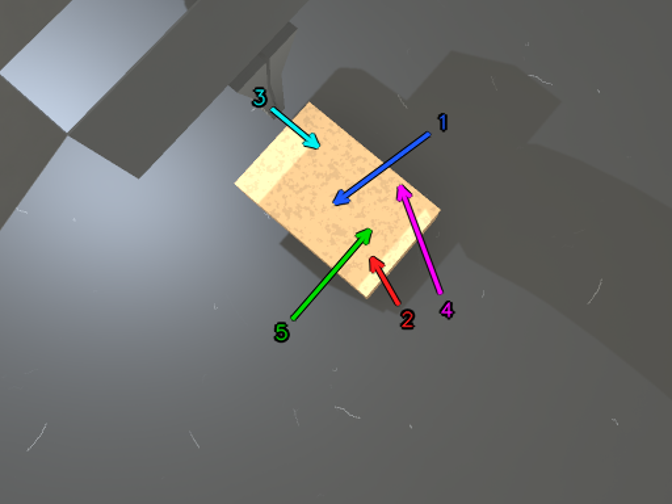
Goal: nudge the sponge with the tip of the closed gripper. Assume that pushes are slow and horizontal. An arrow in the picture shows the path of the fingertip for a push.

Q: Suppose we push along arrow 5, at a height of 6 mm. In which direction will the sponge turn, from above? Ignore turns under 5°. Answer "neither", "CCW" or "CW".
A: CCW
